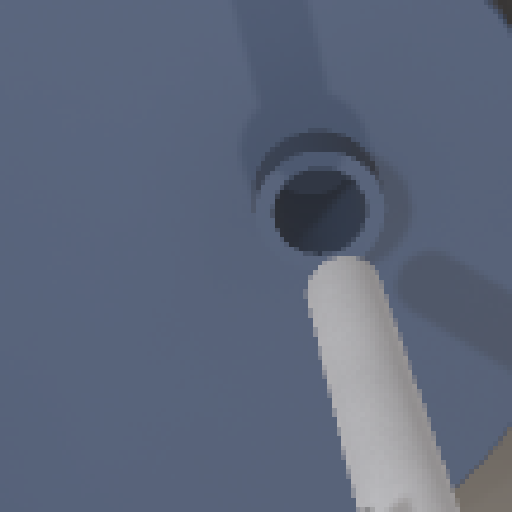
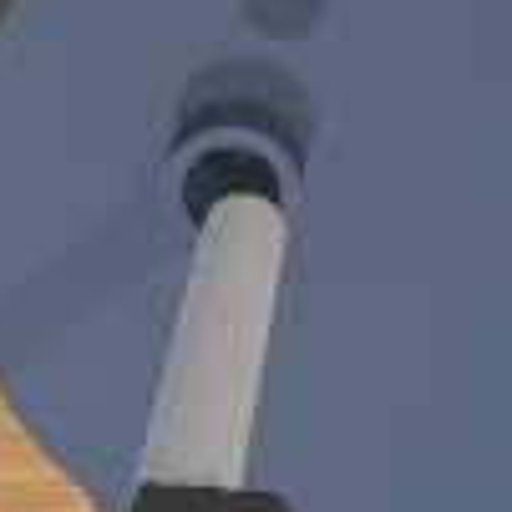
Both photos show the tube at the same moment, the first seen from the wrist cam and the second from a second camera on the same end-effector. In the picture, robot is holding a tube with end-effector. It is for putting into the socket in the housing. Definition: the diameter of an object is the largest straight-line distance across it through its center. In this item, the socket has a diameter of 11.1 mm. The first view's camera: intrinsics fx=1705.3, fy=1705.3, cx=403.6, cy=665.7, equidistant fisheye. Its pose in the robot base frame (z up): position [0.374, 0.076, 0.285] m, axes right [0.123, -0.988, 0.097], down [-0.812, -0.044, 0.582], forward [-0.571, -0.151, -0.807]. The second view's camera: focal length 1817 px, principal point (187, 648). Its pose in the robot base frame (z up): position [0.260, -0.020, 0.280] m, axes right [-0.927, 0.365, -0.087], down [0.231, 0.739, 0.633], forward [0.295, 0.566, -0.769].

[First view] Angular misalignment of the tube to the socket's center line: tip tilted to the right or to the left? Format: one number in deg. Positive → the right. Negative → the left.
-3

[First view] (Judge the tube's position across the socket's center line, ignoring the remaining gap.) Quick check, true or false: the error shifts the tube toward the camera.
False
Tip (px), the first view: (344, 291)
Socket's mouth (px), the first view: (320, 211)
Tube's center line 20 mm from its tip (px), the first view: (365, 365)
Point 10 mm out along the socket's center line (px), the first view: (324, 242)
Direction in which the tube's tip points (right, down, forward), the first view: [-0.14, -0.57, 0.81]
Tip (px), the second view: (244, 232)
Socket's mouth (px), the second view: (231, 193)
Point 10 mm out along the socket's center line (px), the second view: (225, 235)
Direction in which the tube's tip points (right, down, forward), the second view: [0.12, -0.61, 0.79]
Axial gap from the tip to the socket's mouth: 15.9 mm
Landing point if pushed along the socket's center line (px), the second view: (253, 166)
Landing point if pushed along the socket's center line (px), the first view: (335, 239)

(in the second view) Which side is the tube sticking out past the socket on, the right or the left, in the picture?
right

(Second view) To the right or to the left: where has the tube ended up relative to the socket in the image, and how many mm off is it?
To the right, 2.0 mm

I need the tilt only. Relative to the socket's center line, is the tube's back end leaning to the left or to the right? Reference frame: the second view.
Left

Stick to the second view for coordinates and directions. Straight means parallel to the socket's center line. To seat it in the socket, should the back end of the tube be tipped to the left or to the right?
right
